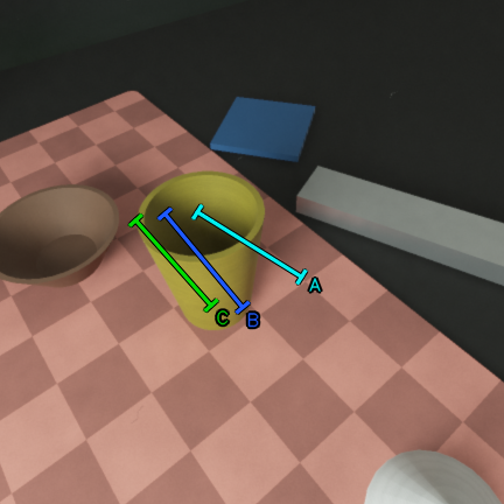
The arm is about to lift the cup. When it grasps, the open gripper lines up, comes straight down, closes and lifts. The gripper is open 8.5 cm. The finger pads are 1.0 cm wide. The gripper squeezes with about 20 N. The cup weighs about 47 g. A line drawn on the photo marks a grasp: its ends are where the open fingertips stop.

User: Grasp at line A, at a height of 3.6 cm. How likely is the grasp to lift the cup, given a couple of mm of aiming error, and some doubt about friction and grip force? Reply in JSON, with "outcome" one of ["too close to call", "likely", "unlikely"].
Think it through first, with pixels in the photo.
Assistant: Open fingertips: (197, 212) and (301, 276)
Way in: clear.
The fingers overlap it by 4.5 cm from their tips.
They meet a corner or a slope.
That's too steep for friction to hold.
Answer: {"outcome": "unlikely"}
